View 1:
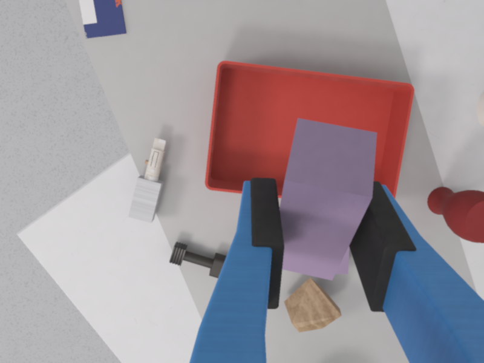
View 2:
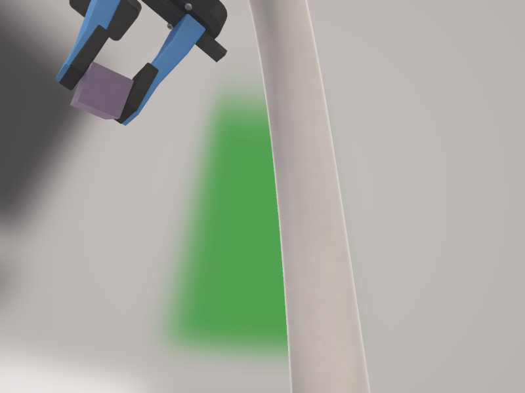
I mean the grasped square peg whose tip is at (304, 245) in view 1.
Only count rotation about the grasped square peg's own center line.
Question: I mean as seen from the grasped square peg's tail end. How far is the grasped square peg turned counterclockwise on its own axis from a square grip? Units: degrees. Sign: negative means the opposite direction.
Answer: -12
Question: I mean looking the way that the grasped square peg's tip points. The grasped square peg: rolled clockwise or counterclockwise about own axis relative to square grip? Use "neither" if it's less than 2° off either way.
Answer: clockwise
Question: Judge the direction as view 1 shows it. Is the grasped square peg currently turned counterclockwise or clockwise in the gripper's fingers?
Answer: clockwise
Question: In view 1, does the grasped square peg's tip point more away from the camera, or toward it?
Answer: away
